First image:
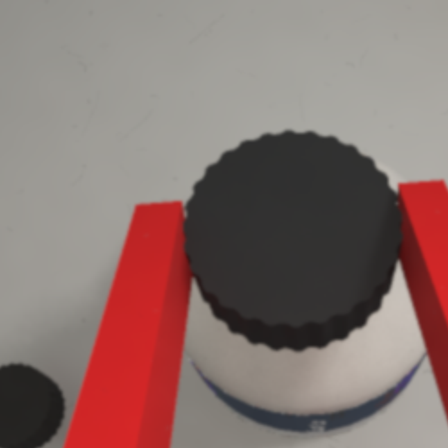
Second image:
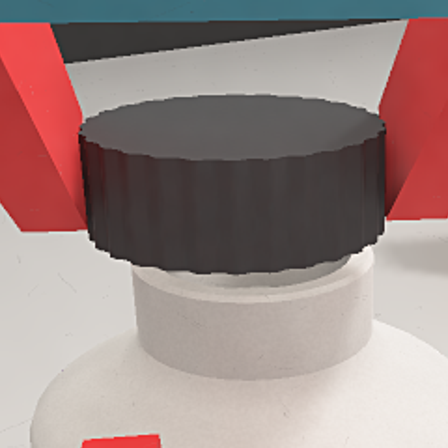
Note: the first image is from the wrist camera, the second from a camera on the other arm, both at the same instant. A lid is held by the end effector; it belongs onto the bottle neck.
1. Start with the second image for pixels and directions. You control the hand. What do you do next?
Tilt the lid's tail end 3 deg to the near side, pivoting on its leading end. Move the lid 2.8 mm right and 15.4 mm to the far side. Then slide it straight on.
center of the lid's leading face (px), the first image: (294, 253)
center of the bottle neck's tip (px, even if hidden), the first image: (302, 219)
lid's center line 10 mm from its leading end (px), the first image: (293, 237)
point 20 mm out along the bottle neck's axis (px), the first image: (300, 188)
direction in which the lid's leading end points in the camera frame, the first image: [0.03, 0.48, 0.87]
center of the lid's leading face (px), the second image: (238, 226)
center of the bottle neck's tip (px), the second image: (253, 250)
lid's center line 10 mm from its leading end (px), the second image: (235, 174)
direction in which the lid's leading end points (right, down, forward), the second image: [-0.01, 0.89, 0.46]
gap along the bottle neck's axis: 10.7 mm
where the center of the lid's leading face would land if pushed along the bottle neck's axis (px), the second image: (240, 279)
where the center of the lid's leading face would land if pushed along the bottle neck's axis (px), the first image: (295, 267)
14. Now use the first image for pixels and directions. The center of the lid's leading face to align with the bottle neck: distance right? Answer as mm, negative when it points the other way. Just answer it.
2.9
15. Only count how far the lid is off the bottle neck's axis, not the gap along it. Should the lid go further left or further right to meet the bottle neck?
right
